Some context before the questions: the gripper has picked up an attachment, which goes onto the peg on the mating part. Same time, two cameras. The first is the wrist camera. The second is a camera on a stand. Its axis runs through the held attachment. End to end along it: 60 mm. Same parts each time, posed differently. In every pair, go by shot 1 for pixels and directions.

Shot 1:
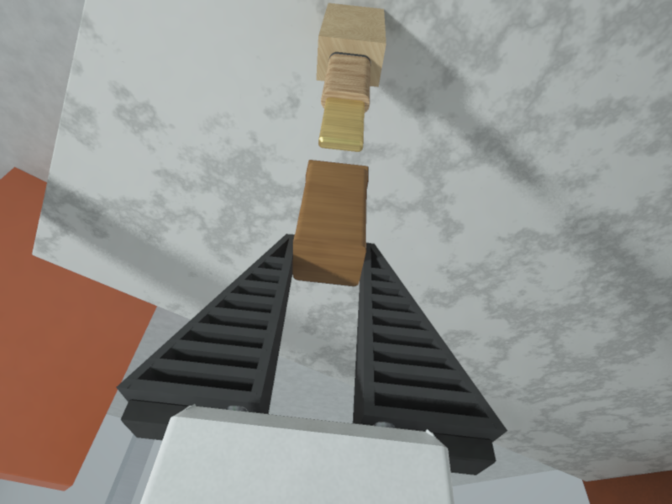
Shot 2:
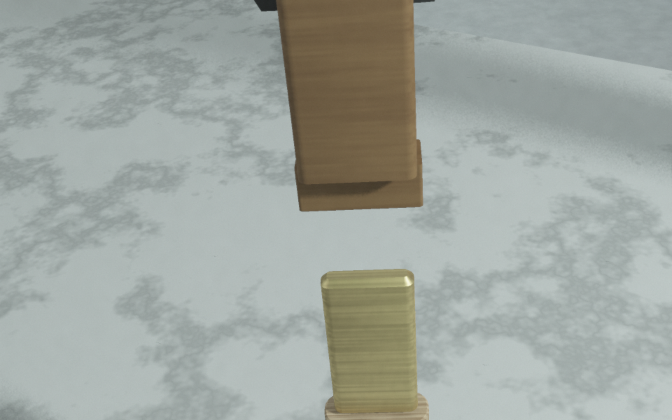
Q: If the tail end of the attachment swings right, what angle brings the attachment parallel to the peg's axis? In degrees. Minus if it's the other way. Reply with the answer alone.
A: 0
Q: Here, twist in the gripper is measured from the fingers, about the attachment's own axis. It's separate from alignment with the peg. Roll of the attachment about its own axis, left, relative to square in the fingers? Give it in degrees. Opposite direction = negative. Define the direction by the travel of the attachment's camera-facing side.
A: 0
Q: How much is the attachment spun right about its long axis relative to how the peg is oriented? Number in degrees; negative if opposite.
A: 0
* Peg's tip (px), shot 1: (340,146)
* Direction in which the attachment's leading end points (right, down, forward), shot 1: [0.08, -0.73, 0.68]
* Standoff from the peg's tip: 24.0 mm

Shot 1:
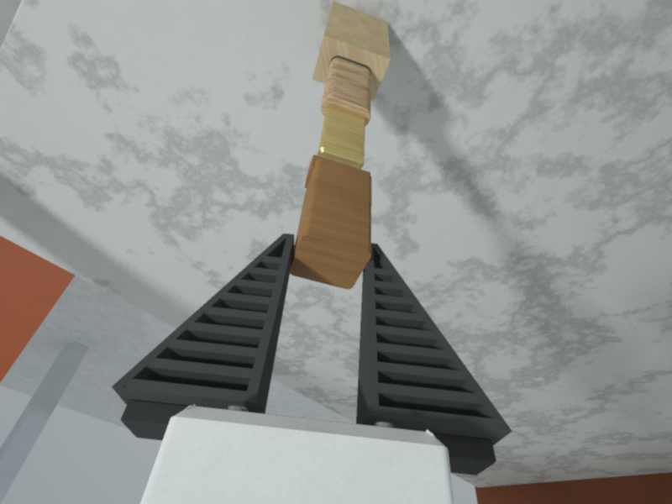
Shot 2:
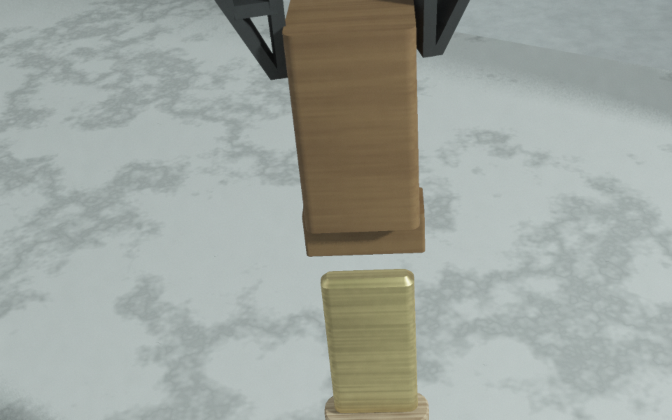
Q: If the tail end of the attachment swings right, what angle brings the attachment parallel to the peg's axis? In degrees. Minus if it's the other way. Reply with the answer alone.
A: 0
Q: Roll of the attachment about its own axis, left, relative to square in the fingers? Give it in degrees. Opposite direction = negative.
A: -13
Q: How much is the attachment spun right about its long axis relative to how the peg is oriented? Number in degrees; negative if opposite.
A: 0
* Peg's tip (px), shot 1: (340,160)
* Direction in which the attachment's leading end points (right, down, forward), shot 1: [0.08, -0.73, 0.68]
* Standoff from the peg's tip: 10.3 mm

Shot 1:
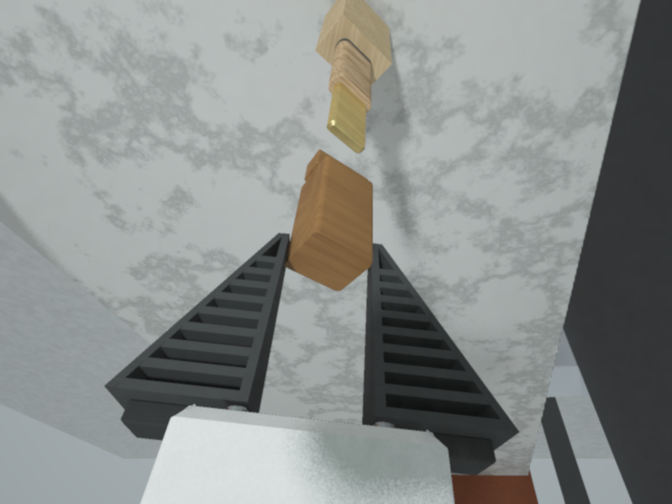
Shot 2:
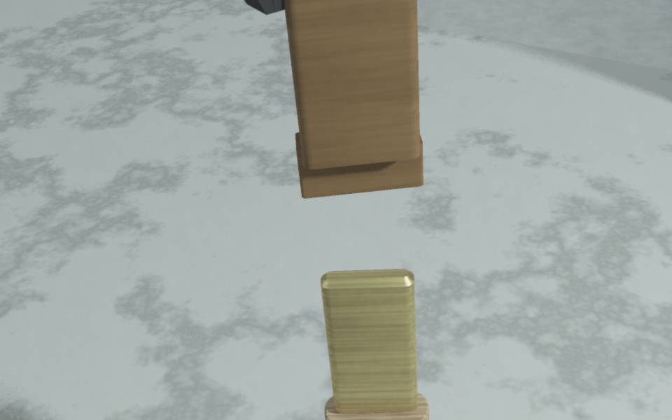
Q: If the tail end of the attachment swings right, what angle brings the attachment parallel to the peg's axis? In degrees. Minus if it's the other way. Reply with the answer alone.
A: 0
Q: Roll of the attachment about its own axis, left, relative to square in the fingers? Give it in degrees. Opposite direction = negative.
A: -29
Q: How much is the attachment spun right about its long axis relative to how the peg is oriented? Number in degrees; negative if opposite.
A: -7
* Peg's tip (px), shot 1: (346,139)
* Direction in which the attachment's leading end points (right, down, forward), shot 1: [0.08, -0.73, 0.68]
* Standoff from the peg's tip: 26.1 mm

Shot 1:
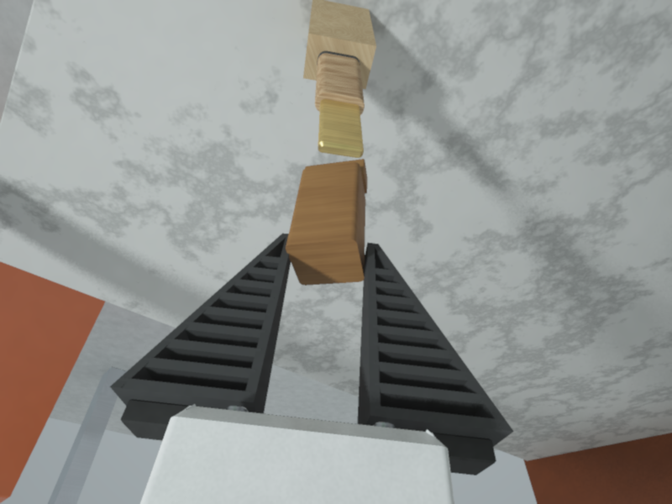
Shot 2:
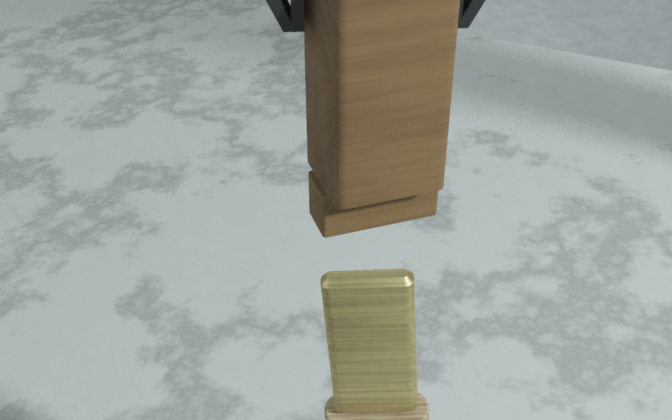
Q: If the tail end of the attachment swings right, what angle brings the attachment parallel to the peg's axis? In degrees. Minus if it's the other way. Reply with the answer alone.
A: 4
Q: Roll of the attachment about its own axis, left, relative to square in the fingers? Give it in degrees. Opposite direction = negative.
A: 16
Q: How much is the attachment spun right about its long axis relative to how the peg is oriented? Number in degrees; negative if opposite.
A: -21
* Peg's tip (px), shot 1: (340,151)
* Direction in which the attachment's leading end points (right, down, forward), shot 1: [0.08, -0.73, 0.68]
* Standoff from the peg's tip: 18.9 mm

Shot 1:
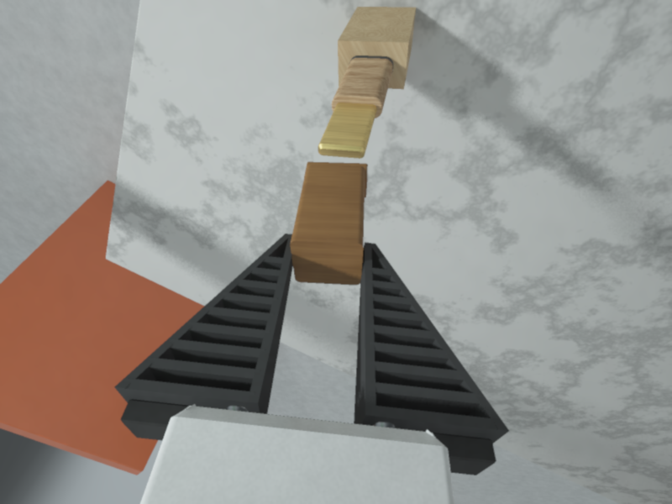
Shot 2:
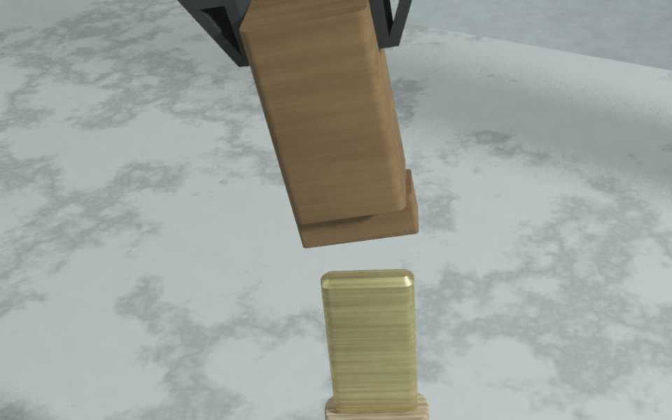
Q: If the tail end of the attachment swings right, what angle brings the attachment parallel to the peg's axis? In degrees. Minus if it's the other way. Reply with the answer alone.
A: -7
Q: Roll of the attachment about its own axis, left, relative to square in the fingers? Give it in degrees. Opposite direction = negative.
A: 6
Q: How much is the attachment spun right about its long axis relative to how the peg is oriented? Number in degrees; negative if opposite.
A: 1
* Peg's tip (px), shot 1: (340,153)
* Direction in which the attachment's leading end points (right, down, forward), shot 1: [0.08, -0.73, 0.68]
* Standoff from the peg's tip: 12.2 mm
